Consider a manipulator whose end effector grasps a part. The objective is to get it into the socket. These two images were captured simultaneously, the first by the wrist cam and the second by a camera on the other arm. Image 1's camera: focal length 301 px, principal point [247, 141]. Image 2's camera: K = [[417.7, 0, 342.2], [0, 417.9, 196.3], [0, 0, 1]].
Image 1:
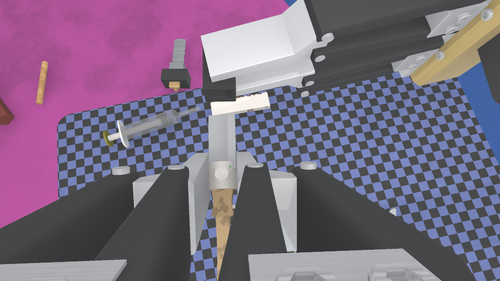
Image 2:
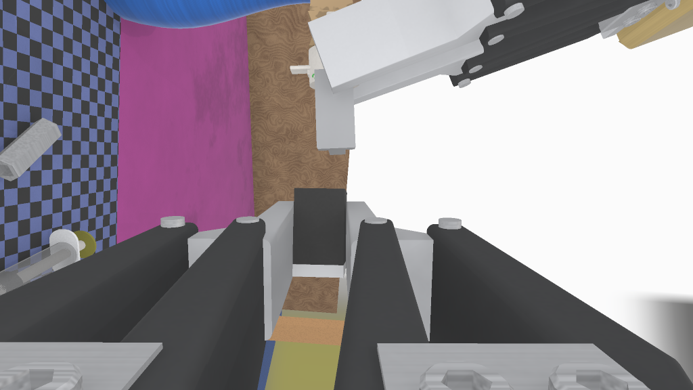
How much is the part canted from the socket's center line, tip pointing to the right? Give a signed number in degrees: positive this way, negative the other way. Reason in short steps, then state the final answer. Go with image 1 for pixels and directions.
Tip at [222, 116]
50 mm back along its center line: [223, 232]
If it were straight, that would be at [224, 232]
The difference has a component of 0.6 px to the left
At about 2.44 px/mm, that's 0.6 / 2.44 = 0.2 mm
Its tail end leans asin(0.2 / 50) = 0° that way
So: 0
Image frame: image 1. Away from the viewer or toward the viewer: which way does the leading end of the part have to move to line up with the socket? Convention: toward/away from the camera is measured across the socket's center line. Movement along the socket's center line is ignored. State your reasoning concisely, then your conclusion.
Image 1: tip at [222, 116], socket at [220, 95]
Image 2: tip at [336, 151], socket at [322, 190]
Let g be the gap along the axis, d the offset away from image 1's camera, and s the offset to the right in image 1
s ≈ 0.6 mm
In image 1 it looks 9.3 mm out along the axis: 0.92 g + 0.4 d = 9.3
In image 2 it looks 4.3 mm across the axis (right is positive): -0.99 d - 0.14 s = 4.3
Solving: g = 12.0 mm, d = -4.4 mm
So: Away
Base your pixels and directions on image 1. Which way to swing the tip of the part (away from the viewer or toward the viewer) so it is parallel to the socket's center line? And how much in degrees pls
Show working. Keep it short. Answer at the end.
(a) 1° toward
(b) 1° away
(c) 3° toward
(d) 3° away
If it were straight, the part would be seen about 71° from end-on
It's seen about 74° from end-on
Its tail end leans 74 - 71 = 3° away from the viewer, so its tip points toward the viewer
So: d
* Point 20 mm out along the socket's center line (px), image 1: [221, 136]
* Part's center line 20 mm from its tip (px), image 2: [334, 88]
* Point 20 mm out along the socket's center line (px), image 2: [323, 127]
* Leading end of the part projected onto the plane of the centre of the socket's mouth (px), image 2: [336, 190]
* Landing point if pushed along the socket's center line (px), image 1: [221, 91]
